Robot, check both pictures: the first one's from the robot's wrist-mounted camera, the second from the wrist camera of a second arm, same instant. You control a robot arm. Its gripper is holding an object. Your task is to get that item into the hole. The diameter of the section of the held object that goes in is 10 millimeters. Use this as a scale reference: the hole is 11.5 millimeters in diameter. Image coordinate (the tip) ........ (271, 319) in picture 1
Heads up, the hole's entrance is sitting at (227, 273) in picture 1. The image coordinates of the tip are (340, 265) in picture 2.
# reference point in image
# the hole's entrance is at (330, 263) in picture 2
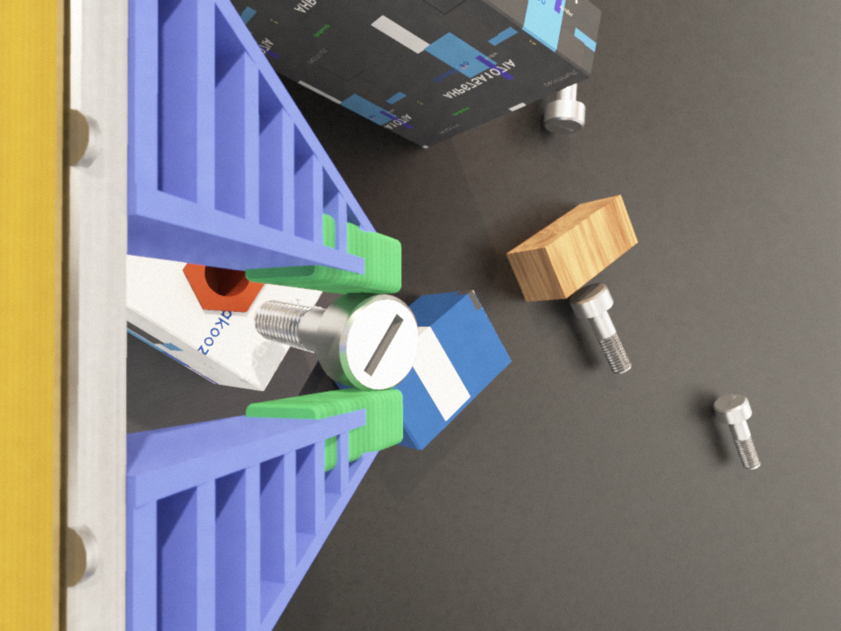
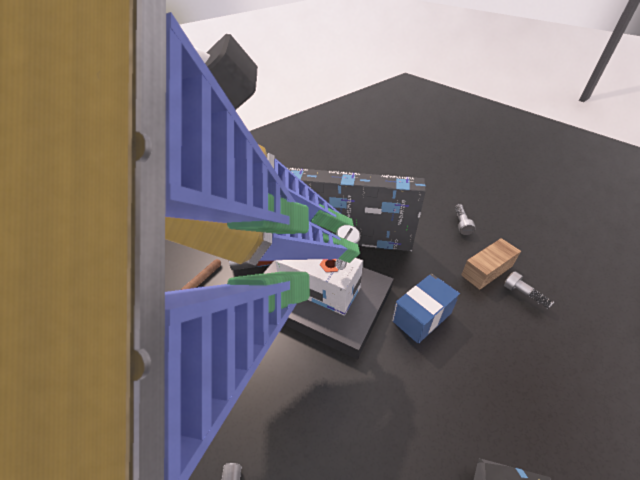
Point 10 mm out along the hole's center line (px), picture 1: (241, 269)
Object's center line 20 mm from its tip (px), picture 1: (315, 329)
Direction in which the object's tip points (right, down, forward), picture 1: [-0.65, -0.10, 0.75]
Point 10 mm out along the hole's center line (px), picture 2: (330, 256)
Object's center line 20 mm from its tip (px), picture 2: (343, 252)
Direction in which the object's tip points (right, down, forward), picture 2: [-0.09, 0.62, 0.78]
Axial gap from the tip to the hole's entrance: 1.0 cm
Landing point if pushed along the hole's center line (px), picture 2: (340, 272)
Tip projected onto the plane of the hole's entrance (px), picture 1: (257, 321)

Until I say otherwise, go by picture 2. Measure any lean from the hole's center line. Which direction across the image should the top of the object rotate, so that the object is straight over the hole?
Left

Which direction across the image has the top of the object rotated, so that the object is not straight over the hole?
Right

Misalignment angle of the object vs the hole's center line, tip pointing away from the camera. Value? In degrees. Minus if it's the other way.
7.2

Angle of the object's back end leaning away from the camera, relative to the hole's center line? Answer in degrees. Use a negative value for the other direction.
-7.2

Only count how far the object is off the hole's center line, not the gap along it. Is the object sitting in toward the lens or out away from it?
in
